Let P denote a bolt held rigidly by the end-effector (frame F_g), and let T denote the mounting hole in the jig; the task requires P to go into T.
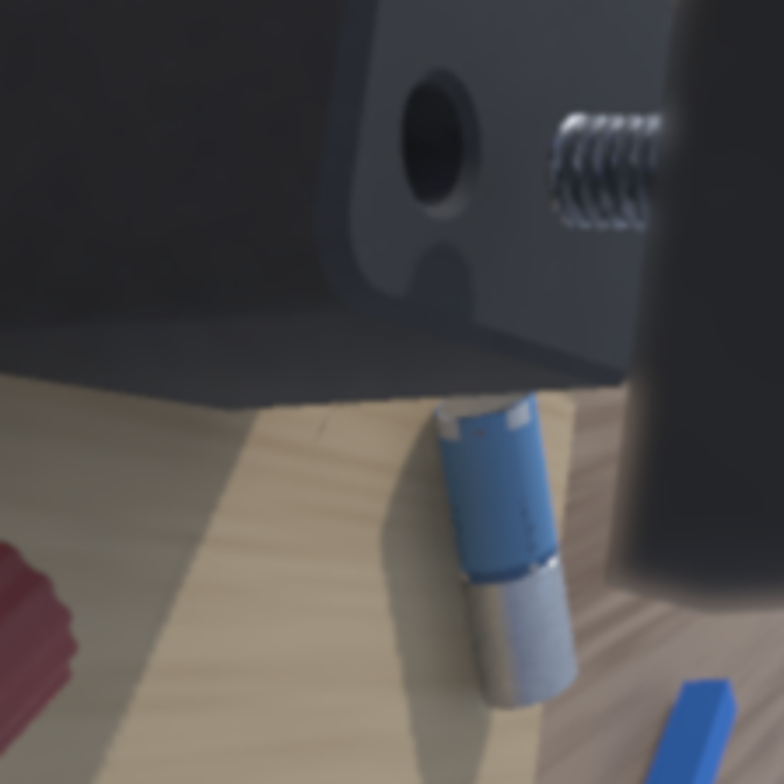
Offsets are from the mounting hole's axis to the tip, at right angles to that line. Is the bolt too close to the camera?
No.
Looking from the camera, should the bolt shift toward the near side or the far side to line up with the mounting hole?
Near side
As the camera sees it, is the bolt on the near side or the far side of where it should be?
the far side
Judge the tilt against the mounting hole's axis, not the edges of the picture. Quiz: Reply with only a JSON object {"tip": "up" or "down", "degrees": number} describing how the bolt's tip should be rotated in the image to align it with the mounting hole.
{"tip": "down", "degrees": 4}
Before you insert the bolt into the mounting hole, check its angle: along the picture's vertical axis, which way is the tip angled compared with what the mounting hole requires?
Up
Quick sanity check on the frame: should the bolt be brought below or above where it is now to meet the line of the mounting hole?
Above
